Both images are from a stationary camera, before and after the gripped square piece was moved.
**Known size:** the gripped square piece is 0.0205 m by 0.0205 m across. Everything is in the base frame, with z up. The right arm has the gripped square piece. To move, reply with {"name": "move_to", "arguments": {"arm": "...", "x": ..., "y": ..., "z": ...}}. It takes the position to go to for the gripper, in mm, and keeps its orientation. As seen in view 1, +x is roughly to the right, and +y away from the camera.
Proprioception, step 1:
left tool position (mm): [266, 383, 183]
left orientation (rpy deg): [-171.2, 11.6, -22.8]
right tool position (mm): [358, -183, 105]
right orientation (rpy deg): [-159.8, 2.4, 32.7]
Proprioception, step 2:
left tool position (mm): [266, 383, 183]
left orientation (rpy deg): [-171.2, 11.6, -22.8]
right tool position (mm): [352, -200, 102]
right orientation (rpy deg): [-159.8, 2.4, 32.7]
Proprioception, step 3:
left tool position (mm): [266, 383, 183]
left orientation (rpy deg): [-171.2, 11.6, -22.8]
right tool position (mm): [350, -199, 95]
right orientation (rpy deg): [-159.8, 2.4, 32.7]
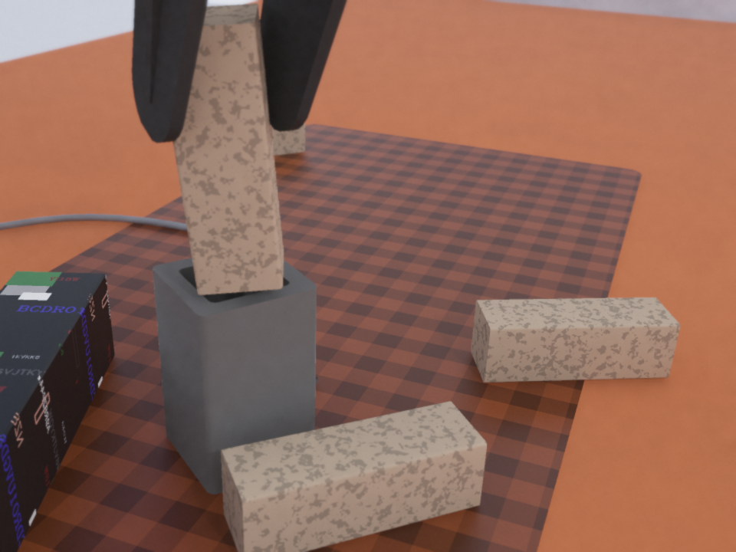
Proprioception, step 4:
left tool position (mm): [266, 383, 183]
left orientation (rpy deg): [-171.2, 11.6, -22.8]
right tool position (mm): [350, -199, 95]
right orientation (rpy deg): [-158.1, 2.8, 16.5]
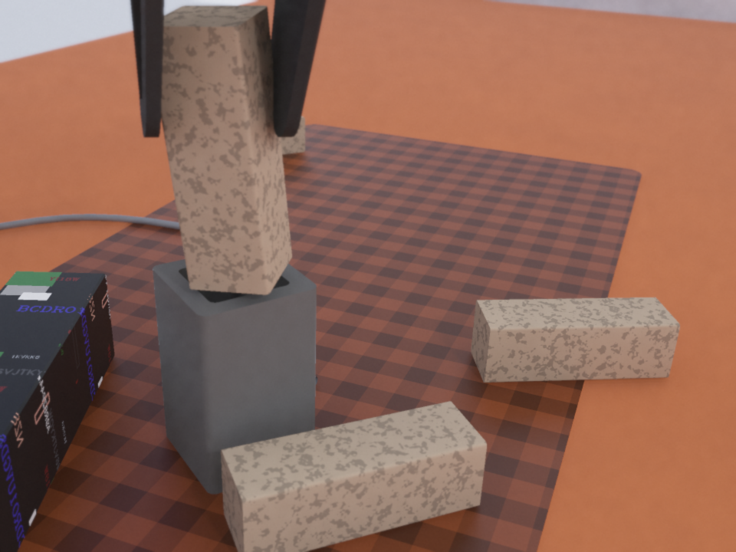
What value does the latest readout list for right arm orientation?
[-158.1, 2.8, 16.5]
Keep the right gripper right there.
{"name": "move_to", "arguments": {"arm": "right", "x": 350, "y": -199, "z": 95}}
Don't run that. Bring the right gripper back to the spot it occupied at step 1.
{"name": "move_to", "arguments": {"arm": "right", "x": 358, "y": -183, "z": 105}}
